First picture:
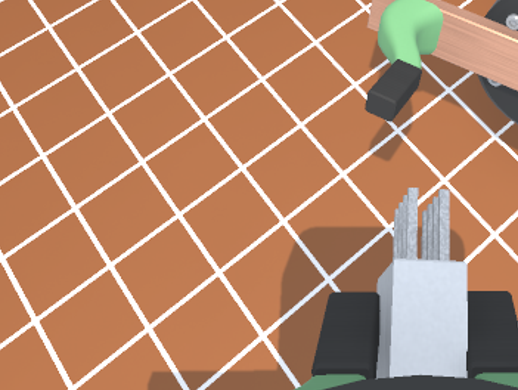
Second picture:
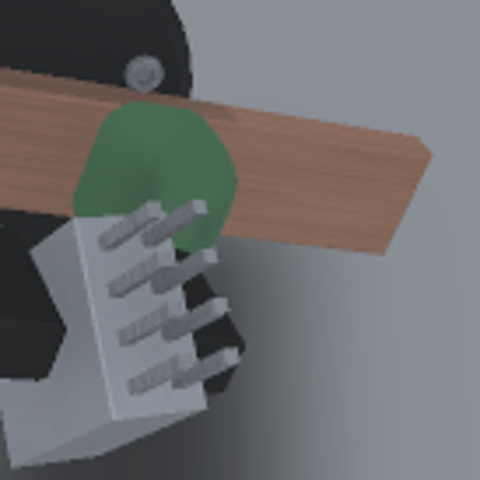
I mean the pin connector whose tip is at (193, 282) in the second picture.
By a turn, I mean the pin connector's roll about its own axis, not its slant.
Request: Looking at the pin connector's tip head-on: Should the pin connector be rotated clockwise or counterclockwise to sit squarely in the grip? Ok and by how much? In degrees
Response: Clockwise, 10 degrees
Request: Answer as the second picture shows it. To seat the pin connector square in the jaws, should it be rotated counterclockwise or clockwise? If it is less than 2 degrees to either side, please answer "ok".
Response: Clockwise
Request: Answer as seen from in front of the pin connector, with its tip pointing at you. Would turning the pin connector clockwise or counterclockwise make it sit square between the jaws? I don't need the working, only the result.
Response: Clockwise
